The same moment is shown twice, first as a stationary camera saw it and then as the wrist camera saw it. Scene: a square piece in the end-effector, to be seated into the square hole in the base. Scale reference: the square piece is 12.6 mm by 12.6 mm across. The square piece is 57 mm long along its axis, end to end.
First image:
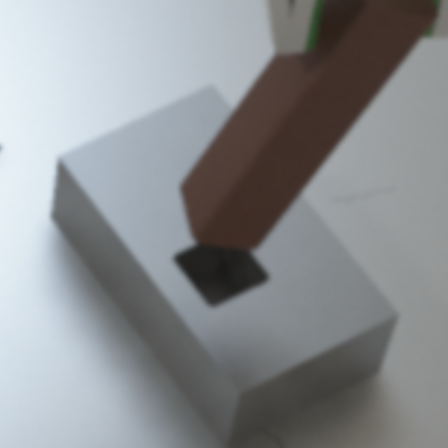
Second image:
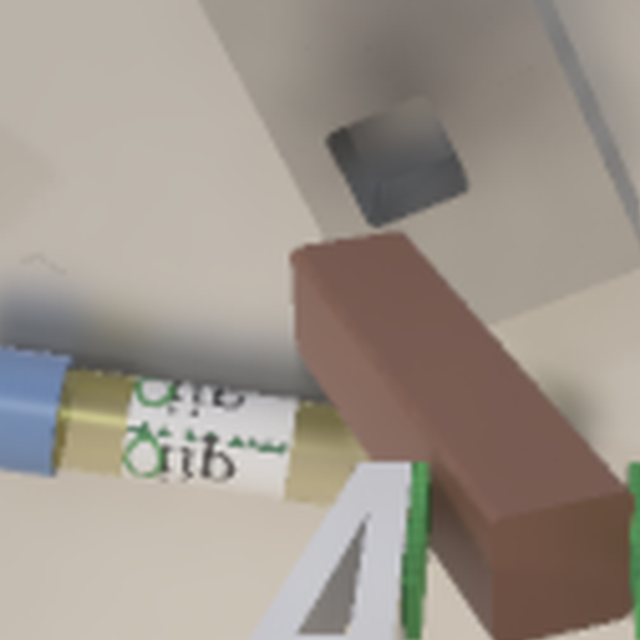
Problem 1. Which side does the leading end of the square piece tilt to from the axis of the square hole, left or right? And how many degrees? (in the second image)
left, 20 degrees

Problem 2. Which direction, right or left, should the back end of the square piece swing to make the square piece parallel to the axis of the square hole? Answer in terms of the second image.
left

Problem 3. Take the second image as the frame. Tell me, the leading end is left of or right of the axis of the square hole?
left

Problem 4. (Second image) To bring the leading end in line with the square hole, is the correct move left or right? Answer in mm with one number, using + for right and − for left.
3.6

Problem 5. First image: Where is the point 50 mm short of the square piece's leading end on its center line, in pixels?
(370,14)

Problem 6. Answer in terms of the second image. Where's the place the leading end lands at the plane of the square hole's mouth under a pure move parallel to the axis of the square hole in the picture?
(362,202)

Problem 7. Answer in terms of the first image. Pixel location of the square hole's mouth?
(221,267)

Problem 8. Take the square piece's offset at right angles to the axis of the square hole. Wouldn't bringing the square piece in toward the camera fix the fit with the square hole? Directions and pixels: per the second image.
Yes

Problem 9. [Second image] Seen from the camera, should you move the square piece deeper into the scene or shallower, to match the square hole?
Shallower

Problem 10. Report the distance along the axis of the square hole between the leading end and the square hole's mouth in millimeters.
22.2 mm

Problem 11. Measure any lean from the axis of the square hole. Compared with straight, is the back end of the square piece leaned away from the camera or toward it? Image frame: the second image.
Toward the camera

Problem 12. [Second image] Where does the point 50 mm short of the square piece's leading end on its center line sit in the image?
(531,527)

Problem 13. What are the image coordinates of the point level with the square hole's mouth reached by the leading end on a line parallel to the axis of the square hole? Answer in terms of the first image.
(202,293)

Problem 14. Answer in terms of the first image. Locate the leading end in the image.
(218,217)

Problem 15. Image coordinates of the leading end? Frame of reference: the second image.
(351,293)

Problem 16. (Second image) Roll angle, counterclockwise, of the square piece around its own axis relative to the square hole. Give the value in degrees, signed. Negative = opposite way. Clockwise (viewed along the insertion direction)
-23

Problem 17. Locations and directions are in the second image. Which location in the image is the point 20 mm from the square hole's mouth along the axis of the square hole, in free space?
(391,241)

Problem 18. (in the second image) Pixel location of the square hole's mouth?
(398,163)

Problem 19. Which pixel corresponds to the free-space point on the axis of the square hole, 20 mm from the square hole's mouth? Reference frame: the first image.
(236,199)

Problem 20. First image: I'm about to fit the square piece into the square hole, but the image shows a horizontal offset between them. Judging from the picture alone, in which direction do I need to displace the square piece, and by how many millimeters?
Right, 2.3 mm.

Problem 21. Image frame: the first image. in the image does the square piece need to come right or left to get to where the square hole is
right
